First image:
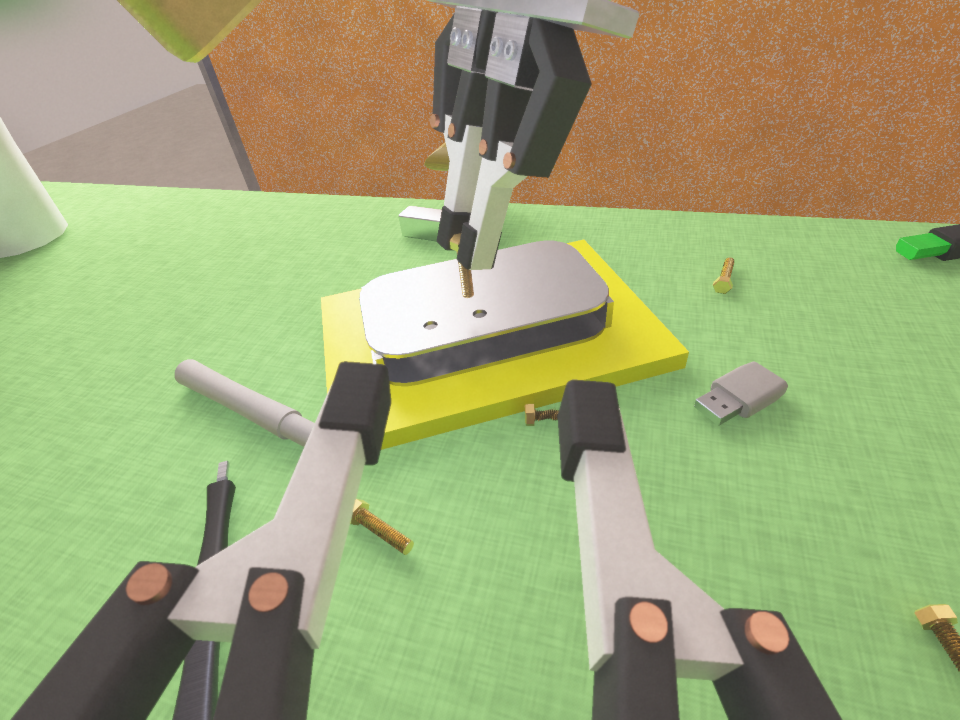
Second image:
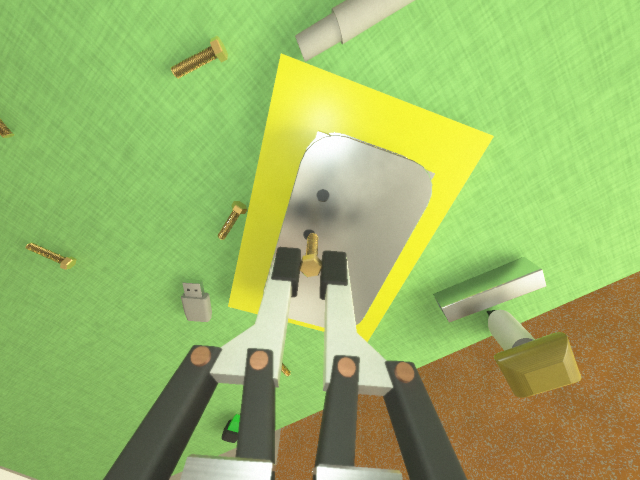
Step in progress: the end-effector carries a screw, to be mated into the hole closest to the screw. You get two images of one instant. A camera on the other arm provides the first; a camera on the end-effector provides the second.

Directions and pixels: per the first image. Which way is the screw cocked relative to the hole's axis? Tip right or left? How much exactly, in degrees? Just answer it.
0.0°
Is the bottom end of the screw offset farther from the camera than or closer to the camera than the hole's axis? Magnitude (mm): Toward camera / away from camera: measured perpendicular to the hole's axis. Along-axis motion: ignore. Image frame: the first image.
0.5 mm farther
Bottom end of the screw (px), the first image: (468, 295)
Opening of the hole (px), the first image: (479, 313)
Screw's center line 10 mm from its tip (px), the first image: (465, 274)
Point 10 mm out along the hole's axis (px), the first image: (477, 293)
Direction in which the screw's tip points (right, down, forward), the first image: [0.09, 0.74, 0.66]
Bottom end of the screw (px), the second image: (313, 237)
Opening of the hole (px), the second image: (309, 234)
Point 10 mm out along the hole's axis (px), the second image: (308, 244)
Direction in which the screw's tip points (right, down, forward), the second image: [0.03, -0.46, 0.89]
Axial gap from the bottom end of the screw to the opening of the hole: 9.6 mm
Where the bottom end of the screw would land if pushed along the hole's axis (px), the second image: (313, 229)
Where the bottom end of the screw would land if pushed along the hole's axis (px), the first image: (470, 314)
